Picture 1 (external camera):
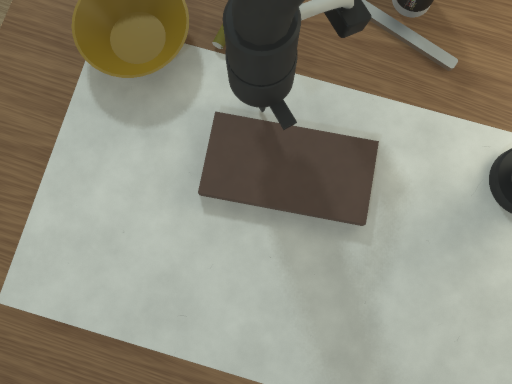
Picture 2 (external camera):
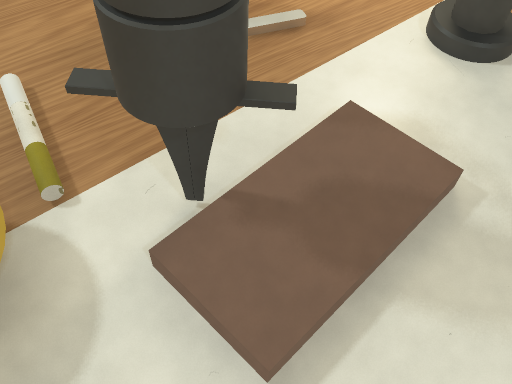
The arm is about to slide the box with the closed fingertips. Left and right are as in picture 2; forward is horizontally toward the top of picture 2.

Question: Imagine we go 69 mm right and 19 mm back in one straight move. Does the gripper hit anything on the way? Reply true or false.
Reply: true
